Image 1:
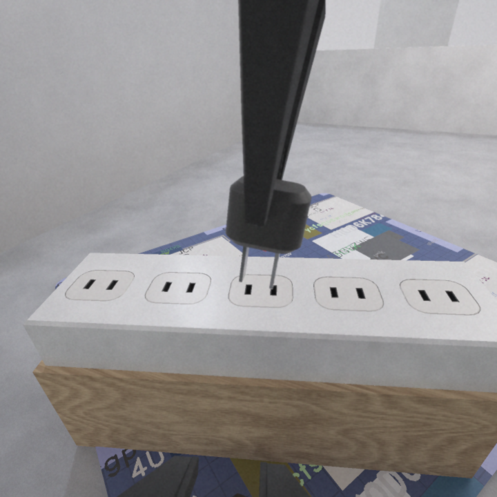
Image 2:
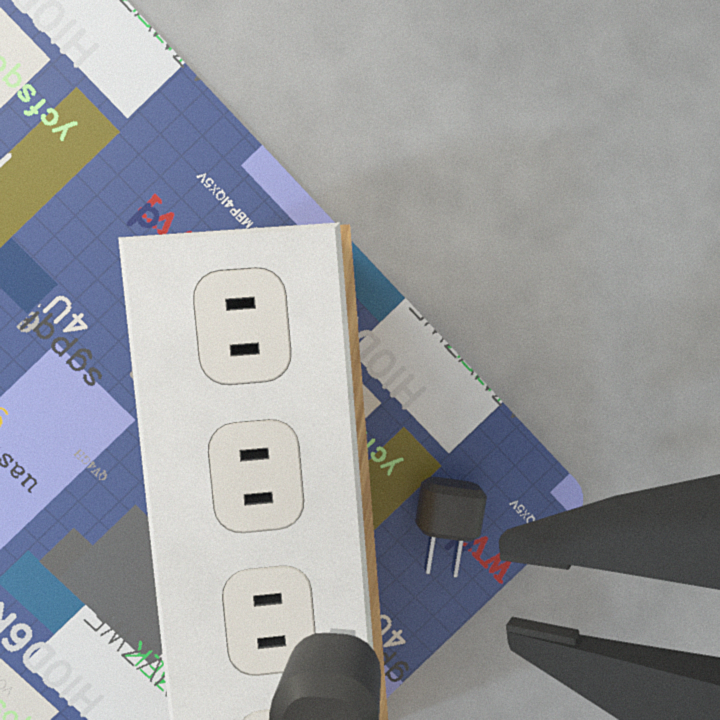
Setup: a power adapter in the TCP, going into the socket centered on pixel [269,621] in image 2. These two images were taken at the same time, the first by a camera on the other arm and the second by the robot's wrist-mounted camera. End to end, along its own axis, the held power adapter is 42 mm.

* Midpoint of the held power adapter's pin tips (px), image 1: (256, 282)
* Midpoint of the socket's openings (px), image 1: (260, 289)
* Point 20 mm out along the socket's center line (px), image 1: (260, 256)
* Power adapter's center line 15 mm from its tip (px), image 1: (261, 250)
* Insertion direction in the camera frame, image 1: [0.03, 0.85, 0.53]
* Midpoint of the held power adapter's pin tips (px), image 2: (341, 657)
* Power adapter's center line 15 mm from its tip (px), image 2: (335, 687)
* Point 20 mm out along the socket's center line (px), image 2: (261, 663)
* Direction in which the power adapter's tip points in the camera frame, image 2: [0.06, 0.07, 1.00]
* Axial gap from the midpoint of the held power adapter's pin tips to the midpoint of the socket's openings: 20.8 mm
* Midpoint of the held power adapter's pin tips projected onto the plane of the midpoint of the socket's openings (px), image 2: (340, 614)
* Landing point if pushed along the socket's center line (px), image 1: (257, 318)
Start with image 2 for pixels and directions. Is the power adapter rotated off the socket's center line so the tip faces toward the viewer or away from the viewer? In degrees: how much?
7.3 degrees away
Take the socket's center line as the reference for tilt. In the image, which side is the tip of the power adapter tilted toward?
Right
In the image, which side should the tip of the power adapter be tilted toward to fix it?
Left
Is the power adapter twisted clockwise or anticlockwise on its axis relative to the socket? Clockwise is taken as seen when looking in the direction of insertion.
Clockwise
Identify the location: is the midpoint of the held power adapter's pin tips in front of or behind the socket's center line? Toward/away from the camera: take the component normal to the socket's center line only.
In front
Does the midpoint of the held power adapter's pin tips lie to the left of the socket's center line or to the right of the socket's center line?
Right
